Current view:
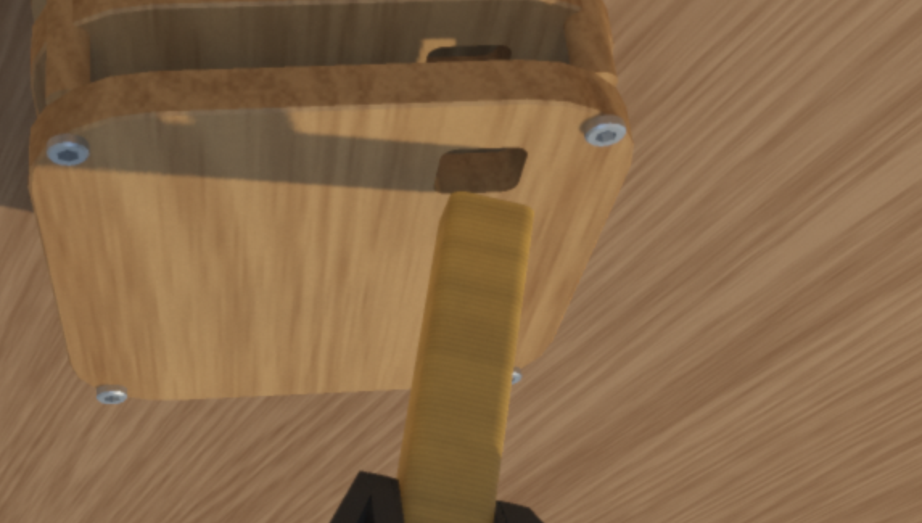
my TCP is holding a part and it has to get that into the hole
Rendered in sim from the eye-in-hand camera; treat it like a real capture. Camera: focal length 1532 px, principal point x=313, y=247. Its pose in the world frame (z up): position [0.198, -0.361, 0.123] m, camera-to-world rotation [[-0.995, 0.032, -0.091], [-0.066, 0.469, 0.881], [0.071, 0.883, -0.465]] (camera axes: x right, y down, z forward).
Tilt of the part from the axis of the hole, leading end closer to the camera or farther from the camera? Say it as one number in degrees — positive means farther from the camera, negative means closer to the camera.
3
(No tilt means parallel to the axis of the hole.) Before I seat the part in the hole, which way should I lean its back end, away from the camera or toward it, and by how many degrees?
Away from the camera, by 3 degrees.
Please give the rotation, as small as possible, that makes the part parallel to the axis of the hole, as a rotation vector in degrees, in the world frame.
[1, -14, 0]
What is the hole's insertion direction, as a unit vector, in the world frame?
[0.00, 0.00, -1.00]
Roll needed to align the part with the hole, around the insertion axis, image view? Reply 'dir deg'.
ccw 4
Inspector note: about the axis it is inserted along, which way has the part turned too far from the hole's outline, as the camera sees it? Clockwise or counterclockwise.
clockwise
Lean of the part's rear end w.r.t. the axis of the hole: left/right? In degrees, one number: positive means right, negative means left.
-14
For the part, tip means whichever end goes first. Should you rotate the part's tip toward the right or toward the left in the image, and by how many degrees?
Toward the left, 14°
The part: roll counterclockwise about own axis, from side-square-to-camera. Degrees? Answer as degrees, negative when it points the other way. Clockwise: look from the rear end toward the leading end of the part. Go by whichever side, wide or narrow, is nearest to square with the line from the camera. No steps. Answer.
-8
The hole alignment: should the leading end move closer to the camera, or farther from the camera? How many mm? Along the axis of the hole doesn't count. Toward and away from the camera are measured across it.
closer, 1 mm
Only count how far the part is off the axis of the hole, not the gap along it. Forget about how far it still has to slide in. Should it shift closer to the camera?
Yes
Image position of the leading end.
x=485, y=218
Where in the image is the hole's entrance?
x=479, y=171
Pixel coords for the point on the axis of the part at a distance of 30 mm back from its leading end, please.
x=449, y=456
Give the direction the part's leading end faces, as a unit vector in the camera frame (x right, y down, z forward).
[0.18, -0.87, 0.46]
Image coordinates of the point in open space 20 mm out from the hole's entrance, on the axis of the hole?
x=501, y=323
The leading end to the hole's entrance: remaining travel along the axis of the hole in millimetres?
6 mm
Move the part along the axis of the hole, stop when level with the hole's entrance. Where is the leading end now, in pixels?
x=479, y=174
